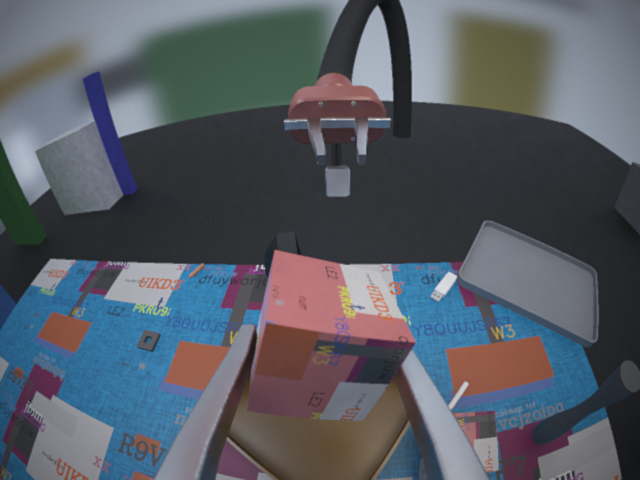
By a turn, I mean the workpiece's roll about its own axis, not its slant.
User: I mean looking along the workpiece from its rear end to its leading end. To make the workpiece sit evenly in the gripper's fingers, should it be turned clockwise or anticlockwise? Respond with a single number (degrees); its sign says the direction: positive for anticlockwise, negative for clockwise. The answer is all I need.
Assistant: 16

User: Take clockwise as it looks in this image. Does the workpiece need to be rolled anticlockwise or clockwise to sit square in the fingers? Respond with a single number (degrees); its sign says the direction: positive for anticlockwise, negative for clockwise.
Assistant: 16
